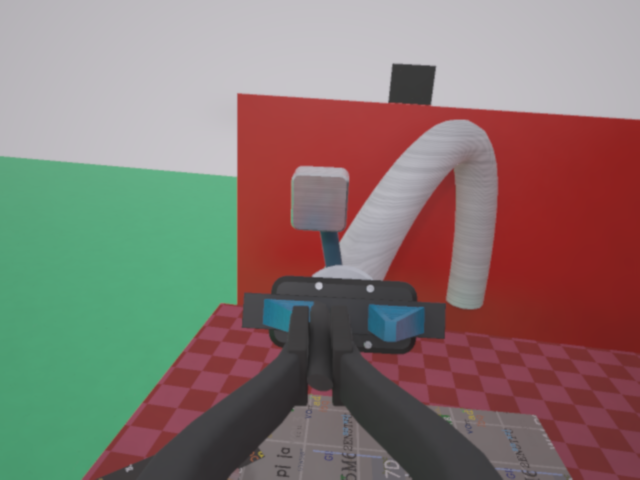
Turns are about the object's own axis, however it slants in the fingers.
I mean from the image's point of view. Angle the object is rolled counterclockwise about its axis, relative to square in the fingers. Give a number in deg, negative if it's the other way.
-25
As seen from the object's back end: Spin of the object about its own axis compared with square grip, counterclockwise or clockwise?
Clockwise
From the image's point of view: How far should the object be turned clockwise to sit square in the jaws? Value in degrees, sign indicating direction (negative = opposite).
-25
